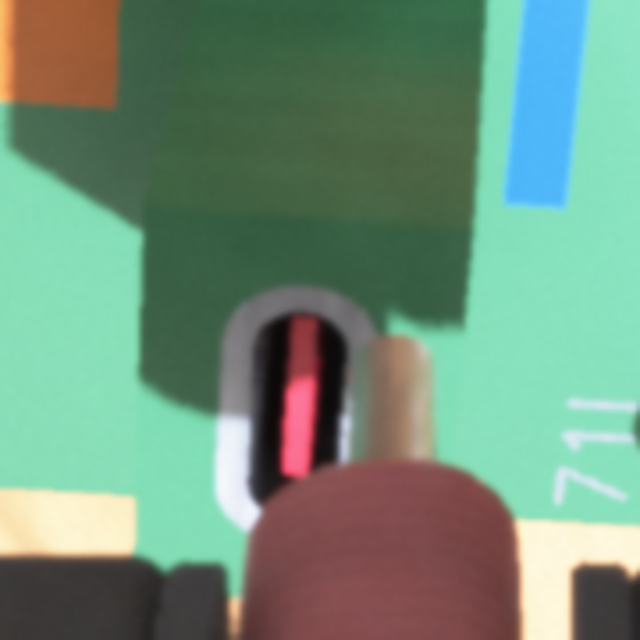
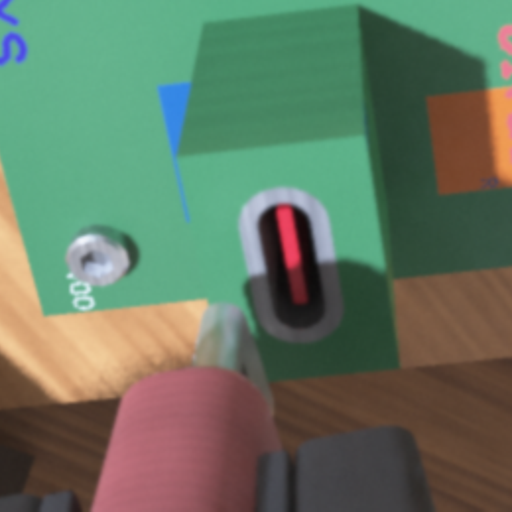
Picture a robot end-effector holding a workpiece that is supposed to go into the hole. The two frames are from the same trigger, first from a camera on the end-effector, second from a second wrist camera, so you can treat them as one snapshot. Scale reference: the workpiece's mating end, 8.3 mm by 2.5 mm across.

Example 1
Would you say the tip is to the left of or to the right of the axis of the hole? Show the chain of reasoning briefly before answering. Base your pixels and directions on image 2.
Tip at (238, 358), hole at (292, 267)
Gap along the axis ≈ 3.1 mm
Pushed straight in, it lands at (242, 315)
Its miss has a component of 45.9 px left
Scale that way ≈ 17.53 px/mm
Offset = 45.9 / 17.53 = 2.6 mm
So: Left
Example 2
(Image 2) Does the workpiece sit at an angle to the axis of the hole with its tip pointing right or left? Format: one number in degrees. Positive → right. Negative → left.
3
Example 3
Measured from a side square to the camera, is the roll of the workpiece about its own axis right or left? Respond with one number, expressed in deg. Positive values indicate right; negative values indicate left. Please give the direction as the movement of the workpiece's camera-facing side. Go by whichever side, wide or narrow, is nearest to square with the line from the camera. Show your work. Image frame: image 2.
Across its tip, its midline runs from (217, 361) to (260, 355)
Square to the camera, that would run from (216, 355) to (261, 362)
So it's rolled about 22° left
So: -22
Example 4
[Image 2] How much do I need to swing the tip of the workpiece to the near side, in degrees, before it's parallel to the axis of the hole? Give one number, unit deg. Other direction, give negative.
-1
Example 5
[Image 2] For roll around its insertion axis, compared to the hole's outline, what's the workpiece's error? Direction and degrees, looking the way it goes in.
Counterclockwise 6°
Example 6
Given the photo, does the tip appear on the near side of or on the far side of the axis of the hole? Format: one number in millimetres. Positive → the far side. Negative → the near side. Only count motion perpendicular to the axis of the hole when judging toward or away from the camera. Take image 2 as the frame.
3.6
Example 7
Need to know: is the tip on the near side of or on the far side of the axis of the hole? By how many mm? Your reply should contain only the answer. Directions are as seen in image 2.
Far side, 3.6 mm
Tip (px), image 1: (396, 433)
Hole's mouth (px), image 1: (296, 417)
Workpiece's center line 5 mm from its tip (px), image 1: (391, 581)
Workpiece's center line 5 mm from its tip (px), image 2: (226, 438)
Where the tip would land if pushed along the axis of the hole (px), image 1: (404, 351)
